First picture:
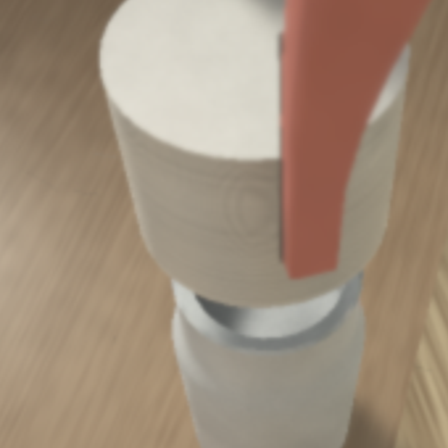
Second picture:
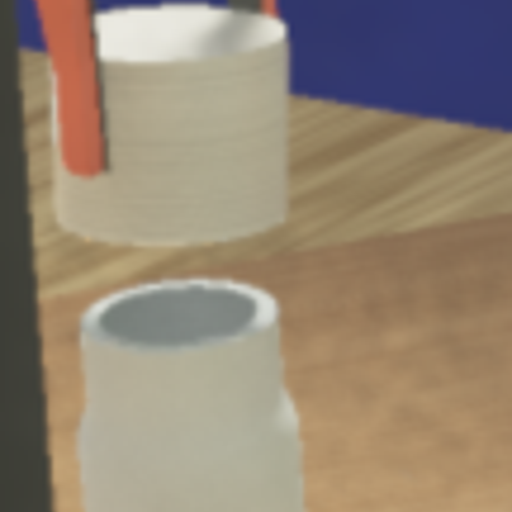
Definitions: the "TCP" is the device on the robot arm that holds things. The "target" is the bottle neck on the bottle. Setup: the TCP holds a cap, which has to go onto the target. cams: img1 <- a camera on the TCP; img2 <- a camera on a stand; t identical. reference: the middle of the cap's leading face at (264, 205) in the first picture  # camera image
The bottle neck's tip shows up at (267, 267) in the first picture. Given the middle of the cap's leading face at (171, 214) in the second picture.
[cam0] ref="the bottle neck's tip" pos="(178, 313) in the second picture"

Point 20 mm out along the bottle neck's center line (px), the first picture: (265, 197)
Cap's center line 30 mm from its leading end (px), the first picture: (255, 47)
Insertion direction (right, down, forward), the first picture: [-0.03, 0.48, 0.88]
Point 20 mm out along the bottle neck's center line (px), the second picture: (168, 199)
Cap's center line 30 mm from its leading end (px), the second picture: (167, 35)
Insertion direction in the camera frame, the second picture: [0.10, 0.91, 0.40]
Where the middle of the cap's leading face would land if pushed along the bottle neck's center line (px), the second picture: (179, 312)
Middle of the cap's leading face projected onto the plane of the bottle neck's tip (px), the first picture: (266, 265)

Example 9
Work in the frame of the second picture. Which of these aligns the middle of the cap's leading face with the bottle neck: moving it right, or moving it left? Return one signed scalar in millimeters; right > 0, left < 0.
-0.3

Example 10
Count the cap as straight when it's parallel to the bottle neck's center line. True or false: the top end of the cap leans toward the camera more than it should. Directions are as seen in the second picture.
False

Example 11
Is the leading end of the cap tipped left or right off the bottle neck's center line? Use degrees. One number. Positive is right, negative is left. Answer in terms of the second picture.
-3

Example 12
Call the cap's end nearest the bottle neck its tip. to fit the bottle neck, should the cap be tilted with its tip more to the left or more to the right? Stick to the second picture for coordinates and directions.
right

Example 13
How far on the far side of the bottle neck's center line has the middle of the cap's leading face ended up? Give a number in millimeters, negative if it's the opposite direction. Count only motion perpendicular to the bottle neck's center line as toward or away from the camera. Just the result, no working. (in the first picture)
0.6
